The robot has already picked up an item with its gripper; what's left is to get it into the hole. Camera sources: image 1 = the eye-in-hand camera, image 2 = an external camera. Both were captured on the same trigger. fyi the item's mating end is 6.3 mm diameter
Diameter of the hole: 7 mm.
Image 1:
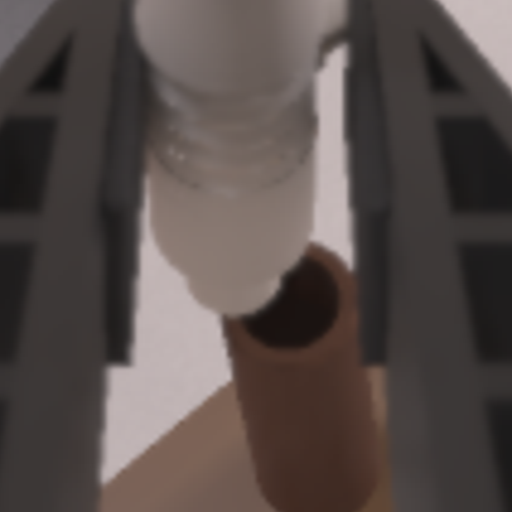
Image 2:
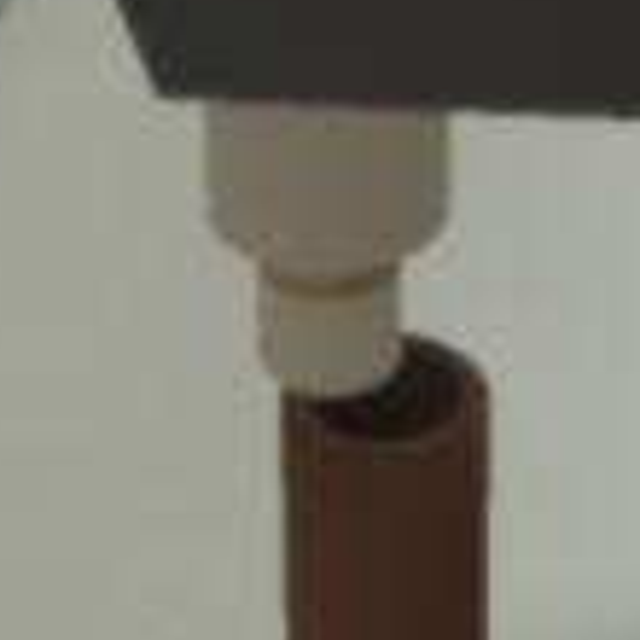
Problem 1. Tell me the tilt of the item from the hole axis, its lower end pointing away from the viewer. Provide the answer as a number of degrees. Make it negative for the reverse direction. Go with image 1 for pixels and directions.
-3
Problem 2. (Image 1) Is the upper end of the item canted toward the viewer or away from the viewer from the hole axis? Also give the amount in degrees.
3 degrees away
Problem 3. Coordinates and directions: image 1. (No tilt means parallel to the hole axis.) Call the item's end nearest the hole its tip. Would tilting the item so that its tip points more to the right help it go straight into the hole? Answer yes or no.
yes
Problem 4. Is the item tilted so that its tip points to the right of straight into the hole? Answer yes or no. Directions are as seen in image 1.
no
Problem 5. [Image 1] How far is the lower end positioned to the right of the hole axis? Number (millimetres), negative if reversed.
-3.3
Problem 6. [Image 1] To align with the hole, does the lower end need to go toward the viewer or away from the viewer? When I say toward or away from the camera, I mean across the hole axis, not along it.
Toward
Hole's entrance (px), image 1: (288, 301)
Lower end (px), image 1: (232, 274)
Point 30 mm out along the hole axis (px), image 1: (249, 85)
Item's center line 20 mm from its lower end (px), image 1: (231, 109)
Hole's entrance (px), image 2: (385, 391)
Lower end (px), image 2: (329, 357)
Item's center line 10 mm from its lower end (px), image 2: (327, 159)
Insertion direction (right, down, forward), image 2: [-0.01, 0.73, 0.69]
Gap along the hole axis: 3.9 mm
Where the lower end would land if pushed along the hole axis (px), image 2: (330, 425)
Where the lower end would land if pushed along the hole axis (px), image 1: (237, 299)
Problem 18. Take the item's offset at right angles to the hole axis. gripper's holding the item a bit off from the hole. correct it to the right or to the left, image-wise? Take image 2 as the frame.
to the right
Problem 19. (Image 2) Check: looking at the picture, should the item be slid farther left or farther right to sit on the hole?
Farther right
